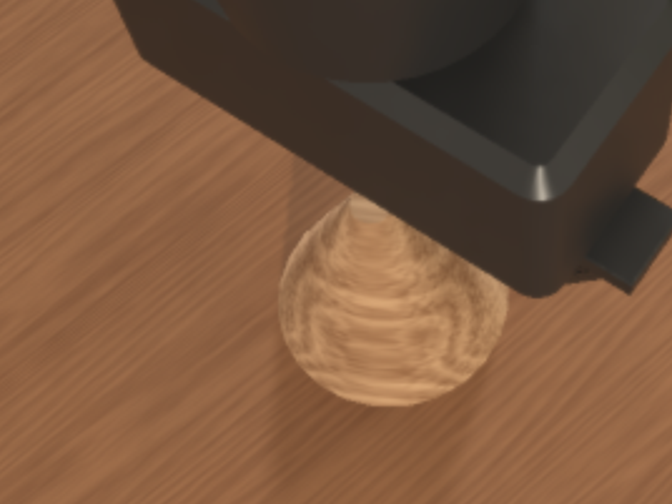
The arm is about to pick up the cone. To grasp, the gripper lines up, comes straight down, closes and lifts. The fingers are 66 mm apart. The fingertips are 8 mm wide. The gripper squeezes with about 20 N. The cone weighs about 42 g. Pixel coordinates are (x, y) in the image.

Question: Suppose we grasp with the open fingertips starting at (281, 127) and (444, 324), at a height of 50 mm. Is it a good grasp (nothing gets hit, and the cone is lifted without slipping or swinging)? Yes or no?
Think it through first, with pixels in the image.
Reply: Way in: clear.
The fingers overlap it by 8 mm from their tips.
Width at the pads: 16 mm
Once gripped, the pads press on it about 25° from head-on.
Weight: about 42 g
Center of mass: (387, 272), 3 mm horizontally from the middle of where it's gripped
The pads can hold that.
Answer: Yes
